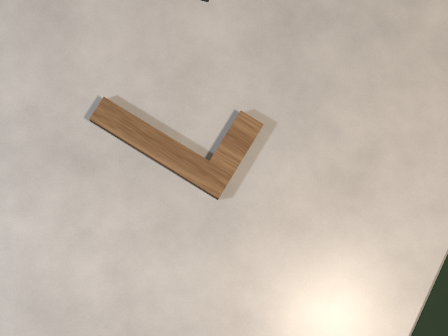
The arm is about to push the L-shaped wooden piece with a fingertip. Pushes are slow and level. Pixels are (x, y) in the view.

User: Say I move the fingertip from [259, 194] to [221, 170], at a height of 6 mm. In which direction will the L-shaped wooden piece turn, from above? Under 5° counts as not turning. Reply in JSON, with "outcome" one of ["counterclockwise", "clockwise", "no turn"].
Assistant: {"outcome": "no turn"}
